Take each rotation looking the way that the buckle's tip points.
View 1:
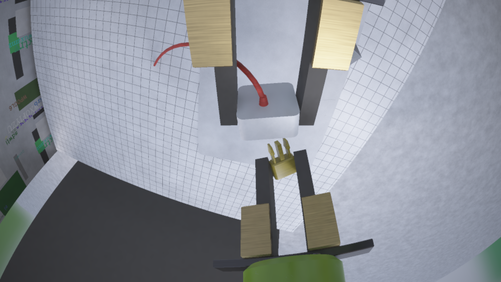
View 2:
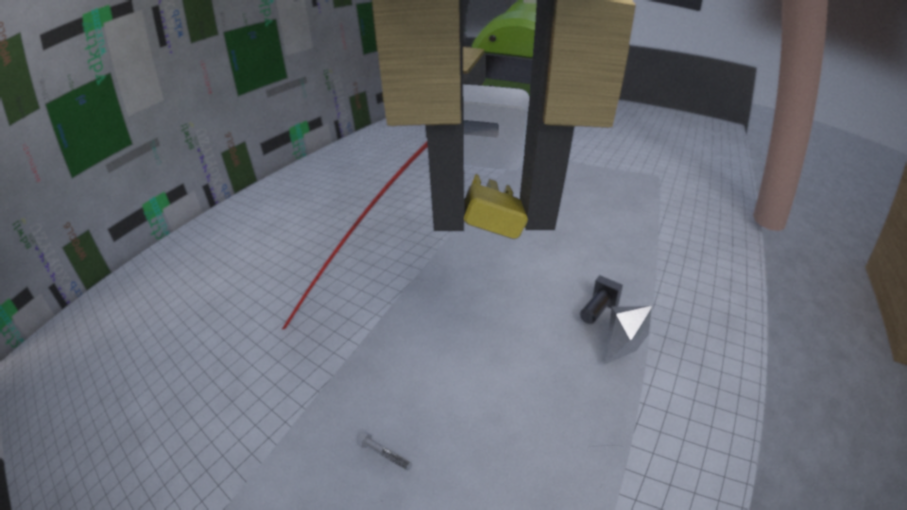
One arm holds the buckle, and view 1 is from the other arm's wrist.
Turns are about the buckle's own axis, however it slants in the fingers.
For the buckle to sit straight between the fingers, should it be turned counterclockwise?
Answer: yes
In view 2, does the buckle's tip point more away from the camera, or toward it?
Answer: away
